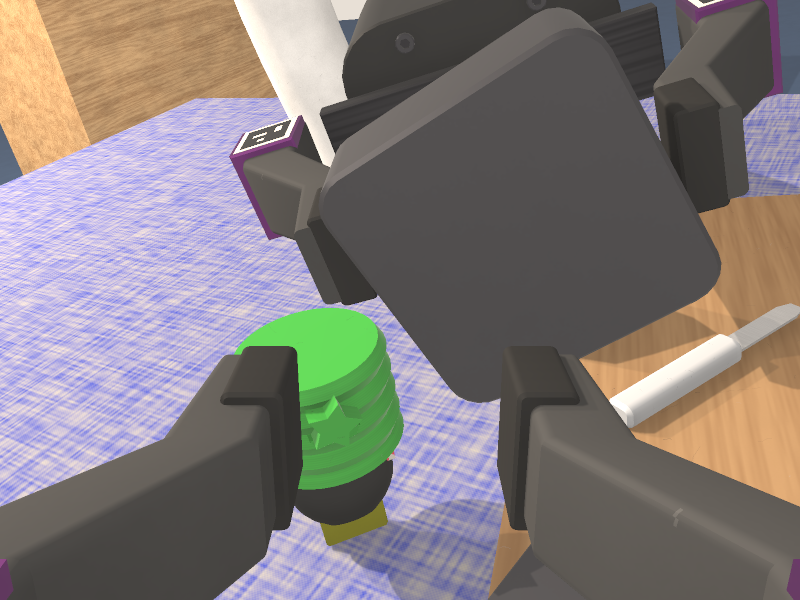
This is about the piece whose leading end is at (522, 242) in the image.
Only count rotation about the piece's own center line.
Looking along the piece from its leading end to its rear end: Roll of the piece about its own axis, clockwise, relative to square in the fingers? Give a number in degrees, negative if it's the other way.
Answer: -16

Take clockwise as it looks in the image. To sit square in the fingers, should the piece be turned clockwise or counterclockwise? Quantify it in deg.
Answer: 16 degrees clockwise

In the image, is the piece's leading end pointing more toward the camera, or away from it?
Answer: toward
